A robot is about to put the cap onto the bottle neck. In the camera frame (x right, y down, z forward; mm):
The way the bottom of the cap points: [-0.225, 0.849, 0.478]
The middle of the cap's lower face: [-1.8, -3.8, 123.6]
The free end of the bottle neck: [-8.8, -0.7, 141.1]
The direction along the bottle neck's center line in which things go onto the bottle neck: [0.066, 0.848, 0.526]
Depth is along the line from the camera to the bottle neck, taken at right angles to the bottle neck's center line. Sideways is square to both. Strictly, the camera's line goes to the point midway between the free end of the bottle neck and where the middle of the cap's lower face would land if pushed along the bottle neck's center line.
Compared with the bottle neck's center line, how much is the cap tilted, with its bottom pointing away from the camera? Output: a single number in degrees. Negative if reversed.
-1
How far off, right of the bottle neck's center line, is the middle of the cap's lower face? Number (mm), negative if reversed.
6.6
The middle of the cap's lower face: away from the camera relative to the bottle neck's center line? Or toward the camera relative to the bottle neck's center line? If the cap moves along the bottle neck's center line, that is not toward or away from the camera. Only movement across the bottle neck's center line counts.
toward
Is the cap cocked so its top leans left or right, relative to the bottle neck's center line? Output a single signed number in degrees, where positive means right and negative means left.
17
